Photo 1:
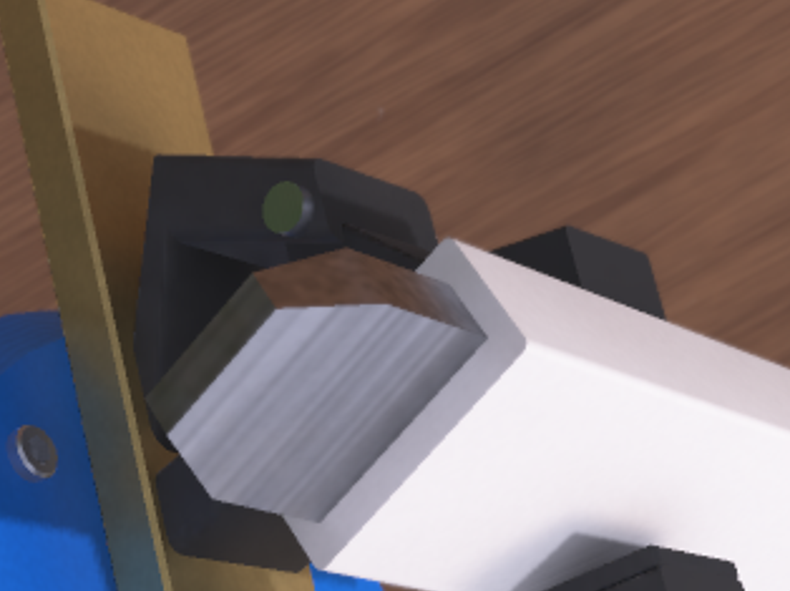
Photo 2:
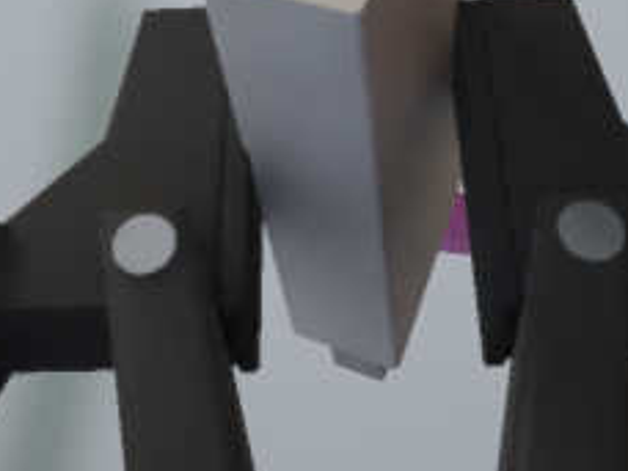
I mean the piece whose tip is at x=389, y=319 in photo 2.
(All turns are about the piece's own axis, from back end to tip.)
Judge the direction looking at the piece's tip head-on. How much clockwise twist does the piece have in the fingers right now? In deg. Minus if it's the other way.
-22
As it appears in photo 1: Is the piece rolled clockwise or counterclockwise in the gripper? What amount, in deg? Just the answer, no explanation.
Counterclockwise, 22°
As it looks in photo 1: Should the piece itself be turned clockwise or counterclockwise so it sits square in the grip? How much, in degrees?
Clockwise, 22°
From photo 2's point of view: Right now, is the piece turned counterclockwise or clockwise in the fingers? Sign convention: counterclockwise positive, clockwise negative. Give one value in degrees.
-22
